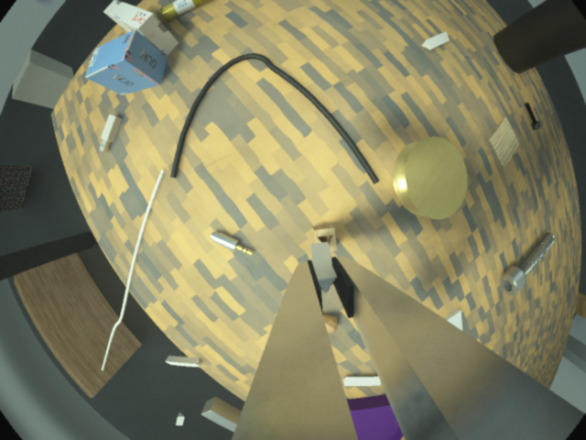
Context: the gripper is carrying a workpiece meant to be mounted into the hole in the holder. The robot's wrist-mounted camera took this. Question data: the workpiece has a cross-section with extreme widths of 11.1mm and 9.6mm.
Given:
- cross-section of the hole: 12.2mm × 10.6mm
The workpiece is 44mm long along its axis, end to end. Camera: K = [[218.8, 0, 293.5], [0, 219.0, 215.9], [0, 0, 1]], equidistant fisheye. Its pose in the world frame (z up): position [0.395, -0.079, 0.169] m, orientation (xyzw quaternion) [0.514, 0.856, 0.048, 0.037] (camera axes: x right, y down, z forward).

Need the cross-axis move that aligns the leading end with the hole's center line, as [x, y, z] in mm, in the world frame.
[-3.5, 4.8, 0.0]
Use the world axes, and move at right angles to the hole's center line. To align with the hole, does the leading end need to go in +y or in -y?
+y
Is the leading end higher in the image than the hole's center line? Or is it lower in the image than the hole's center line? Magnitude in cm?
0.1 cm lower
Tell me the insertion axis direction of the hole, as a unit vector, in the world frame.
[0.00, 0.00, -1.00]
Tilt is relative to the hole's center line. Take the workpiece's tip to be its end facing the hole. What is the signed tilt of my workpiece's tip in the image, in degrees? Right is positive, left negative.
2°
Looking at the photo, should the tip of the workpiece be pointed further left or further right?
It should be pointed further left.
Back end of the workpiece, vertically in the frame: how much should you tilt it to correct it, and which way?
9°, up
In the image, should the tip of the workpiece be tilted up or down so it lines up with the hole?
down
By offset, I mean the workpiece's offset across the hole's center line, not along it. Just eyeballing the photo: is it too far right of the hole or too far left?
It's too far left.
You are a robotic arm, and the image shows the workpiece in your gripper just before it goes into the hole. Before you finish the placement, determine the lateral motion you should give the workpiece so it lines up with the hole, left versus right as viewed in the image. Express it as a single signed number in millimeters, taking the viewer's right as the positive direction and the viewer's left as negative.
+6 mm
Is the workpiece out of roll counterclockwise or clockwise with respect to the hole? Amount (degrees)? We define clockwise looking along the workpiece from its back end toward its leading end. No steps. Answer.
1° clockwise
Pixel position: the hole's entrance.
[325, 240]
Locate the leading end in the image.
[319, 247]
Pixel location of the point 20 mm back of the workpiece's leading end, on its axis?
[321, 261]
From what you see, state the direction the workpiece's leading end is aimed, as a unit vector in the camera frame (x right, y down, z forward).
[0.04, -0.27, 0.96]
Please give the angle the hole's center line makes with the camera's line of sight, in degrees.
15
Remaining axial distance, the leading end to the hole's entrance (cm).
Unclear from this far: roughly 0.8 to 2.5 cm. A closer look would help.
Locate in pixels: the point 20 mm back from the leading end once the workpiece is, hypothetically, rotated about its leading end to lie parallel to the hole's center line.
[323, 256]
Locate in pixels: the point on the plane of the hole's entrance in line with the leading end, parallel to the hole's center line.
[317, 241]
